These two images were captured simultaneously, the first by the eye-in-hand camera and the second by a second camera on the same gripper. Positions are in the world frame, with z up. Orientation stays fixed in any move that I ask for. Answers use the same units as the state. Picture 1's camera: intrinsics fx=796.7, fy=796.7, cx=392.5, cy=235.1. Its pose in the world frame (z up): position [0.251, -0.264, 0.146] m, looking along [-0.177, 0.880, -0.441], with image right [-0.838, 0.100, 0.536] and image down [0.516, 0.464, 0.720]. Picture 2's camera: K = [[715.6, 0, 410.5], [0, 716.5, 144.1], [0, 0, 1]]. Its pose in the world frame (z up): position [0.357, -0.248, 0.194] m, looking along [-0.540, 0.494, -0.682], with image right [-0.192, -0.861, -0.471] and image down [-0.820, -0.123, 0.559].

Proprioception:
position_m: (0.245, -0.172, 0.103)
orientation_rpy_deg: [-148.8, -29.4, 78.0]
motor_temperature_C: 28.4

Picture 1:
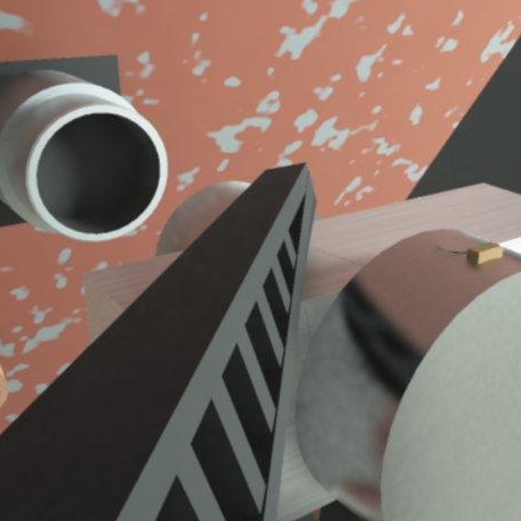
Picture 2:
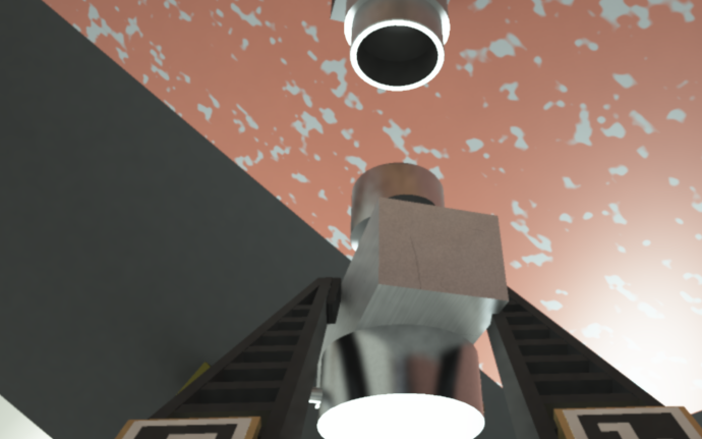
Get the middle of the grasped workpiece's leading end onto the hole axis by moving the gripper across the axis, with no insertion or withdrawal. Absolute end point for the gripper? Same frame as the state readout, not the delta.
(0.244, -0.172, 0.103)

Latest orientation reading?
[-148.8, -29.4, 78.0]
